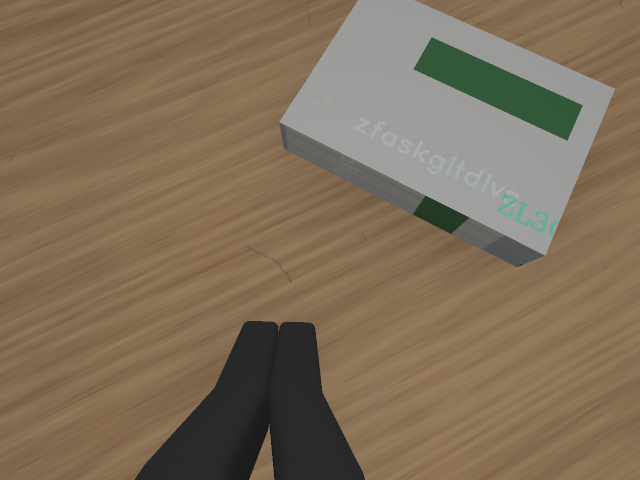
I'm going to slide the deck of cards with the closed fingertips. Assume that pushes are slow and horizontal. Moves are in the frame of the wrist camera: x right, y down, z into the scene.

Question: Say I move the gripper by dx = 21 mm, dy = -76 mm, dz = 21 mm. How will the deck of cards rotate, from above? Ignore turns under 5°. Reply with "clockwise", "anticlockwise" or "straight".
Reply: clockwise

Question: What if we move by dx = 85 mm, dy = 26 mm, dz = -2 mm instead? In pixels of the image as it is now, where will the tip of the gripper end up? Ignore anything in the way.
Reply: [606, 446]

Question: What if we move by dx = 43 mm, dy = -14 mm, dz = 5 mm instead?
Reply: [438, 289]
